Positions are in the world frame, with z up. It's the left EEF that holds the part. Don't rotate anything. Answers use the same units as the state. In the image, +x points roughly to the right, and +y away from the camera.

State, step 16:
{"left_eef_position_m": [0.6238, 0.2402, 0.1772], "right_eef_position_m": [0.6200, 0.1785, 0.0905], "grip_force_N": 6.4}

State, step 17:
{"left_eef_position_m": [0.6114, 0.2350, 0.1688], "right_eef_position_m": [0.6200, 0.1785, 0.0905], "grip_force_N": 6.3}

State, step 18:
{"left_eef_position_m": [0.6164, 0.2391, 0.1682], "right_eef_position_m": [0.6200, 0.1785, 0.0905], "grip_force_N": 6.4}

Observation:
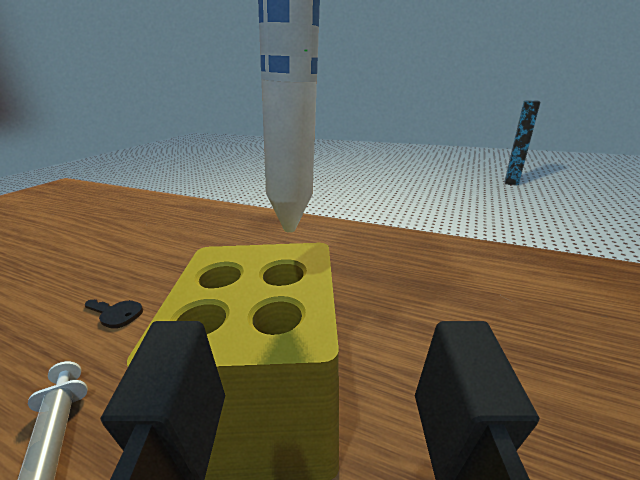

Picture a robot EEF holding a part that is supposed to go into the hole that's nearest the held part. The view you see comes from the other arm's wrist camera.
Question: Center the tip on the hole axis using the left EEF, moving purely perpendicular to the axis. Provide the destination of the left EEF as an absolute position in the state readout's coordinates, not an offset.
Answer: [0.6113, 0.2468, 0.1682]
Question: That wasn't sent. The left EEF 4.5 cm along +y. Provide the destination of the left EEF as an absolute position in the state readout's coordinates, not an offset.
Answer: [0.6164, 0.2841, 0.1682]
